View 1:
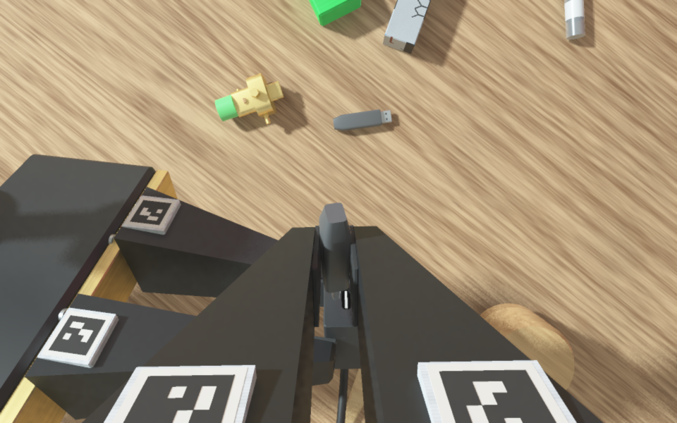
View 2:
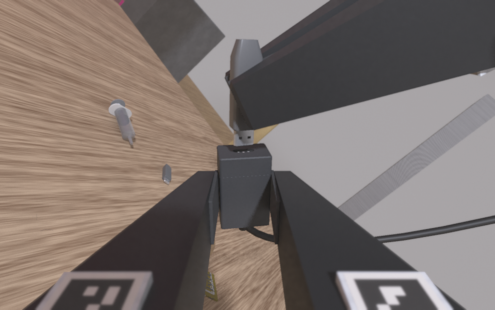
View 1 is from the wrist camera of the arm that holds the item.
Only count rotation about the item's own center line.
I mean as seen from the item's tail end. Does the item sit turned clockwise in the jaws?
no
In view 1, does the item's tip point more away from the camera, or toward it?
away
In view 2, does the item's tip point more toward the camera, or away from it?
away
